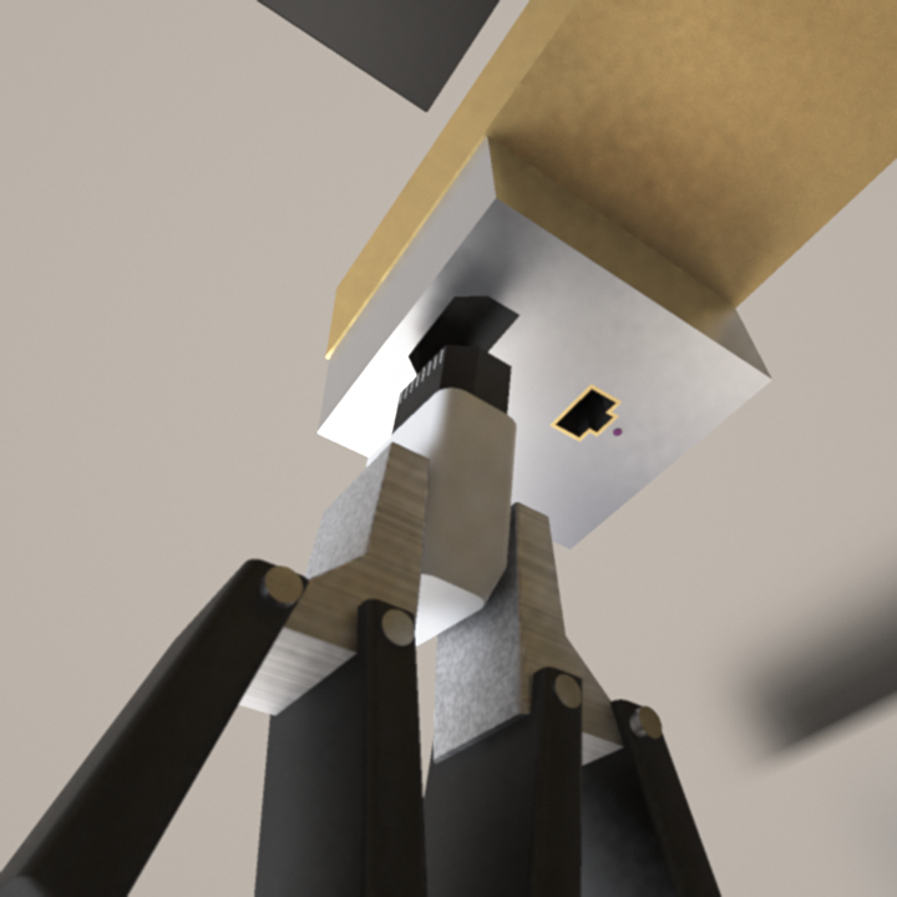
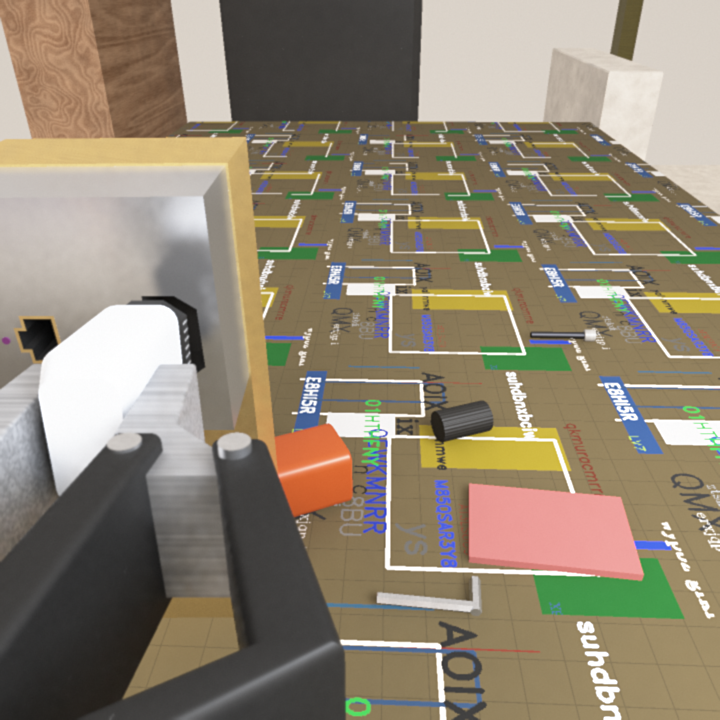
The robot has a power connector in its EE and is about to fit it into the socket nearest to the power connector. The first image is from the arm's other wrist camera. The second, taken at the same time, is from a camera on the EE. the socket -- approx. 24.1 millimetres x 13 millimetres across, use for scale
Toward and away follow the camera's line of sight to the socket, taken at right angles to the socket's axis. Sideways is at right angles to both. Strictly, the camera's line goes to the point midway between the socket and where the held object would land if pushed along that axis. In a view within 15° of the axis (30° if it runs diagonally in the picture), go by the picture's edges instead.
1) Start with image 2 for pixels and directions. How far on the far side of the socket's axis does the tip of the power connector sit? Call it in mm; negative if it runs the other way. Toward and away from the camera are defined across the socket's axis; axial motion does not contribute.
-2.7

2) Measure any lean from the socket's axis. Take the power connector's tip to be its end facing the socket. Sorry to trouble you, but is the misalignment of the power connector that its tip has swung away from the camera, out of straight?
Yes

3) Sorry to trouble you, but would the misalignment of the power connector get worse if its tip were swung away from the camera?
Yes

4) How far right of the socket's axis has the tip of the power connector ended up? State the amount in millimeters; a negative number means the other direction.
-1.5

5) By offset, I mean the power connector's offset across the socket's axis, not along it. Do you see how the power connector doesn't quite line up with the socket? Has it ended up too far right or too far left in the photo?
It's ended up too far left.

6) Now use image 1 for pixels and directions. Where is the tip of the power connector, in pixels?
[448, 383]

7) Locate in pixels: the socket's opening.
[457, 342]

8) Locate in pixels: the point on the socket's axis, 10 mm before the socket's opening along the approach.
[458, 373]

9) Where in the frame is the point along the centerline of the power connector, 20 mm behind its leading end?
[436, 465]

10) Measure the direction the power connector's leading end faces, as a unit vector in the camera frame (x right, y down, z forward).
[0.11, -0.77, 0.63]

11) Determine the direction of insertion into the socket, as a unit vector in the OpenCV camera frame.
[-0.02, -0.68, 0.73]

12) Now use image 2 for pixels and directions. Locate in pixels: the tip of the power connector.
[163, 348]

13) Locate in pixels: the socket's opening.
[175, 339]

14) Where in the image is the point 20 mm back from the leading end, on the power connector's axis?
[138, 379]

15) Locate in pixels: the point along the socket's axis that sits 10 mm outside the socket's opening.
[165, 359]

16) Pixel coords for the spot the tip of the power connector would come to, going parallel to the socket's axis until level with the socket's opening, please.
[174, 328]

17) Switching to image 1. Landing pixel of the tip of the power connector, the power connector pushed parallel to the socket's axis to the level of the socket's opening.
[447, 352]

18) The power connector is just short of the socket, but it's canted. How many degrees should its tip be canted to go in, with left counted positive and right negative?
+8°

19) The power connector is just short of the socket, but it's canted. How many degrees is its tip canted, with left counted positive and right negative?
-8°

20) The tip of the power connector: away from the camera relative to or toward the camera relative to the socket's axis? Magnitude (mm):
2.4 mm away
